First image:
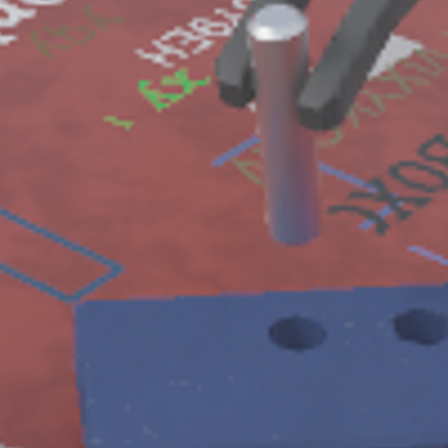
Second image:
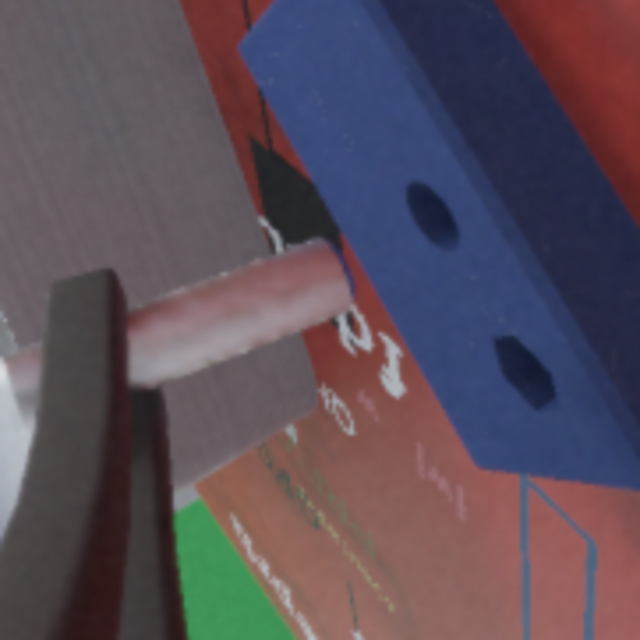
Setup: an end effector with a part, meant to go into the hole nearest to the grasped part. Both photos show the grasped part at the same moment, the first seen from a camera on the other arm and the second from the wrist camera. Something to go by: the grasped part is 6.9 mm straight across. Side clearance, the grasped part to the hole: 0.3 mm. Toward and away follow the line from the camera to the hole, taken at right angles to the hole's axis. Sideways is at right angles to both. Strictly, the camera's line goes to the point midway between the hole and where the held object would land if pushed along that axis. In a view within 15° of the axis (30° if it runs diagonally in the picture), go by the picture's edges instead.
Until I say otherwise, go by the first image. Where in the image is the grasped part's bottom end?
(296, 233)

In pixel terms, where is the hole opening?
(297, 333)

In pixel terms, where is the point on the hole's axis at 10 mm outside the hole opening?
(301, 267)

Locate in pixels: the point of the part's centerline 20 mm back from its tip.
(284, 100)

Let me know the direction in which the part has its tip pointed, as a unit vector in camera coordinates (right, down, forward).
[0.07, 0.74, 0.67]

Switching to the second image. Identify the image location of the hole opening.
(432, 216)

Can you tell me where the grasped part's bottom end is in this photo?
(341, 271)

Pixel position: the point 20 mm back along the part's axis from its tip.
(133, 350)

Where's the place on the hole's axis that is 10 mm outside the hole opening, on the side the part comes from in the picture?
(348, 264)

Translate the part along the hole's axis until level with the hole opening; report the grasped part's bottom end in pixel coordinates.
(451, 209)

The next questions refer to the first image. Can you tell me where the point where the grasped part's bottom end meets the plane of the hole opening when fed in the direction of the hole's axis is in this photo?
(291, 315)

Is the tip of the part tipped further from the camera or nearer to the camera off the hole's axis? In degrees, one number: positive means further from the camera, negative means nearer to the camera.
6

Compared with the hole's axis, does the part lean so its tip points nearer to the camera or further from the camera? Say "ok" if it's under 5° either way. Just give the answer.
Further

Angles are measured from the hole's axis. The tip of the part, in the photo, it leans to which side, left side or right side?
right

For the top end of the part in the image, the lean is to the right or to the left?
left

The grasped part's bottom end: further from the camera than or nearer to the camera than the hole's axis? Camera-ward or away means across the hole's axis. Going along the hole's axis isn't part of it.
Further
